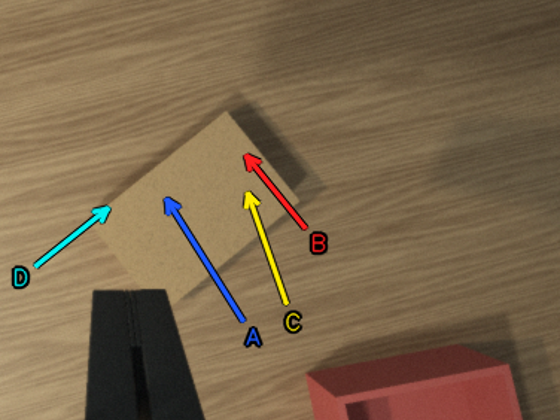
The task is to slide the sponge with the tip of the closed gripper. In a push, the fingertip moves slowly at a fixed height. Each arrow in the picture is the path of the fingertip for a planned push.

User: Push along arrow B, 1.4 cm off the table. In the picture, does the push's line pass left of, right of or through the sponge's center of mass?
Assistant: Right of it

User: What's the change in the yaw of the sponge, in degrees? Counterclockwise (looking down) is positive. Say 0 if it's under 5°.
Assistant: 34
